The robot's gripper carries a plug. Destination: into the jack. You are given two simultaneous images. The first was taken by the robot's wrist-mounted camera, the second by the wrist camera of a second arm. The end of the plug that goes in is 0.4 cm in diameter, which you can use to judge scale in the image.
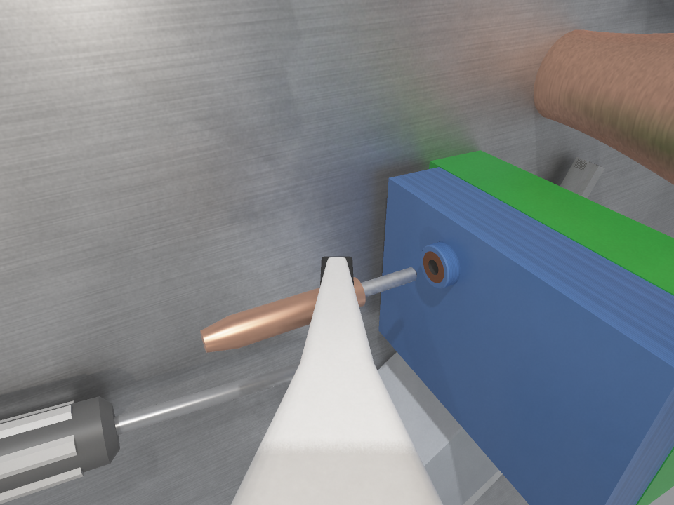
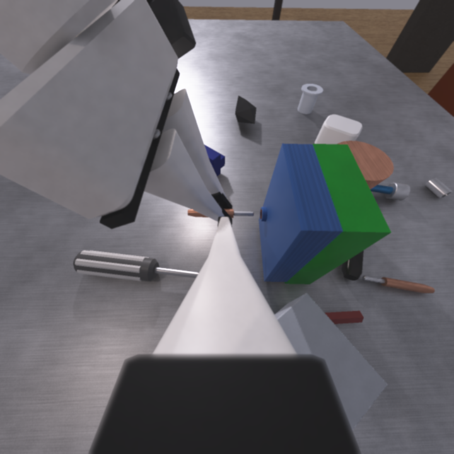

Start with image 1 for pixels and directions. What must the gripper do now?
It's lined up and straight, so slide it straight in.
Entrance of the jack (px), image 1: [433, 267]
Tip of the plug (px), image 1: [414, 273]
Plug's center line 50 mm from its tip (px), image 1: [240, 329]
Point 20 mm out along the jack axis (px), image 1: [372, 286]
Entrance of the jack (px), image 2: [261, 214]
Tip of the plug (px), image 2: [253, 214]
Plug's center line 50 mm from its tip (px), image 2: [197, 212]
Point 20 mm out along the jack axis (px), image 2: [238, 213]
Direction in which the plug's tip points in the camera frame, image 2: [1.00, 0.02, 0.00]
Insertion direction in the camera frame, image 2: [1.00, 0.02, 0.00]
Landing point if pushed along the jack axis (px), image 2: [261, 214]
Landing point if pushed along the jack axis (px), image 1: [433, 267]
